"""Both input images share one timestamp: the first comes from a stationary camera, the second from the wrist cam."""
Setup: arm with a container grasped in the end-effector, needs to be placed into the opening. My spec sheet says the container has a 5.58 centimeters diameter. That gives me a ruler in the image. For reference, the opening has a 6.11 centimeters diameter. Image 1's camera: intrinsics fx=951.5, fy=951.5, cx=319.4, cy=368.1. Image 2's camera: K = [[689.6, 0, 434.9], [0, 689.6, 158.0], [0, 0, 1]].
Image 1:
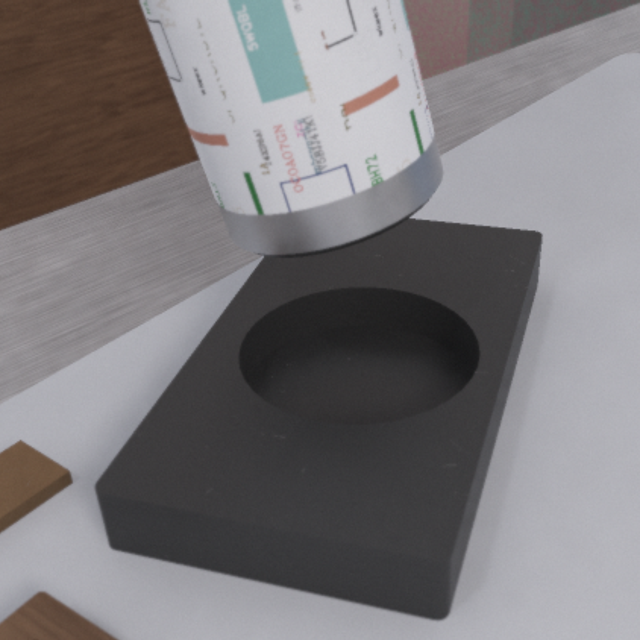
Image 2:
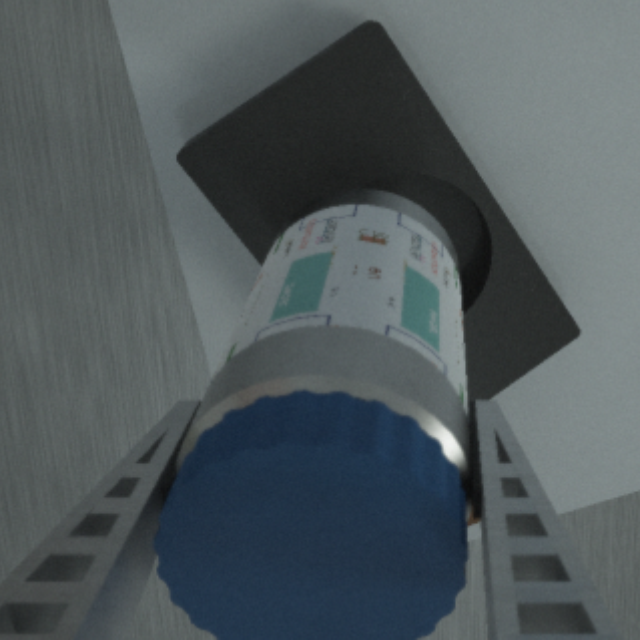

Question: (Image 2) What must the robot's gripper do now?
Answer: Swing the container's tail end 13° right and 5° toward the camera, pivoting on its leading end. Shift the container 14.1 mm right and 13.6 mm away from the camera. Then push it straight in.

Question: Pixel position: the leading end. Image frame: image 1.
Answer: [336, 205]

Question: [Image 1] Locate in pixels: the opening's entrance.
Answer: [358, 348]

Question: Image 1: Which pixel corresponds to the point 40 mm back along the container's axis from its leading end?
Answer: [288, 49]

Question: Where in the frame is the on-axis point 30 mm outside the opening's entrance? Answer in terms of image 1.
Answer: [355, 244]

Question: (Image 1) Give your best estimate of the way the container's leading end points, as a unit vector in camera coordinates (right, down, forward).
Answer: [0.29, 0.81, 0.52]

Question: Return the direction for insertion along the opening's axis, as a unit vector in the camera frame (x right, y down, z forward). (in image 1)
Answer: [0.05, 0.81, 0.58]

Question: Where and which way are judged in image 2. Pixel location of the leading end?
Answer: [365, 271]

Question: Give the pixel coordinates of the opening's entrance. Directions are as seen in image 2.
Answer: [407, 258]

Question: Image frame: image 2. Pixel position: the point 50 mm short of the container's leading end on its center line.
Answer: [344, 385]

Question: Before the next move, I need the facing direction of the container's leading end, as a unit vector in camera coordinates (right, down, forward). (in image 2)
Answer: [0.00, -0.37, 0.93]

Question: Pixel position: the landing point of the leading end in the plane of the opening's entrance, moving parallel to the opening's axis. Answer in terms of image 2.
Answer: [356, 237]

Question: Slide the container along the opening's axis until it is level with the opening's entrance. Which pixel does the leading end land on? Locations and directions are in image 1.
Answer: [340, 309]

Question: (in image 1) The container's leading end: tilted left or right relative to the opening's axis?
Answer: Right
